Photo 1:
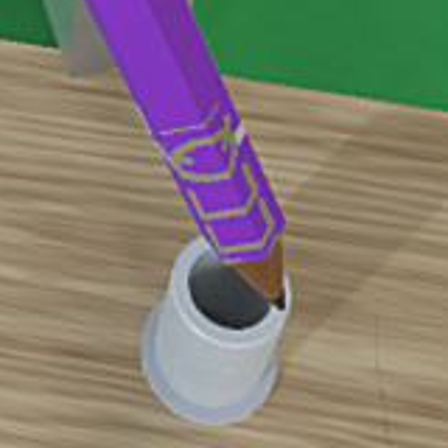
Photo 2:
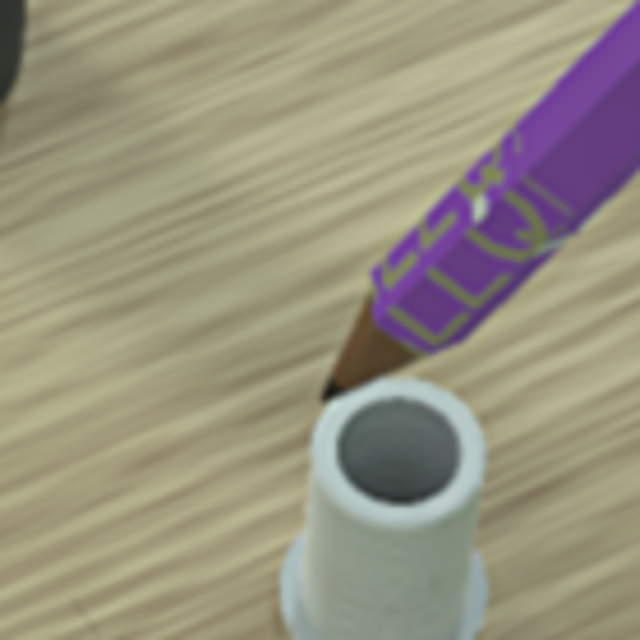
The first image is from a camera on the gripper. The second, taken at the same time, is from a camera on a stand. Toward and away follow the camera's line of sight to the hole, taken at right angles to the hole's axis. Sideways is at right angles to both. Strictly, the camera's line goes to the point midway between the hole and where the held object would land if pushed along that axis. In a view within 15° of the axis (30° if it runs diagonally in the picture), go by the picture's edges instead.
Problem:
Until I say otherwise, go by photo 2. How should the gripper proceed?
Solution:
Swing the grasped workpiece's upper end 26° left and 5° towards the camera, pivoting on its lower end. Shift the grasped workpiece 7.4 mm right. Then guide it straight in.
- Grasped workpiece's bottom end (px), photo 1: [281, 307]
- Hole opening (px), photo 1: [231, 286]
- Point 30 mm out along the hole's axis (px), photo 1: [262, 195]
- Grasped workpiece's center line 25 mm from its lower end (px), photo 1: [225, 190]
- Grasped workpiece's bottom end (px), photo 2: [324, 398]
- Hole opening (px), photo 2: [399, 451]
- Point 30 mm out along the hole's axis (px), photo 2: [418, 279]
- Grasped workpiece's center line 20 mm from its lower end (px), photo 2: [433, 290]
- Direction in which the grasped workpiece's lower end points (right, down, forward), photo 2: [-0.49, 0.44, 0.75]
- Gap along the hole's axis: 7.3 mm
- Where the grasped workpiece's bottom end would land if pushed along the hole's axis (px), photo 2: [321, 439]
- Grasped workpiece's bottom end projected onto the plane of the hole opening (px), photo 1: [273, 326]
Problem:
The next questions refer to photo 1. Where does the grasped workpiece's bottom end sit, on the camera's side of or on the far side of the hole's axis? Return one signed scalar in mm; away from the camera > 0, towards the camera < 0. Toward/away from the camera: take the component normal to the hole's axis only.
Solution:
-2.6
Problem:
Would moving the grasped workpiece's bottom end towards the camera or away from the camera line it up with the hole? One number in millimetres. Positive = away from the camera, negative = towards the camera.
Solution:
+2.6
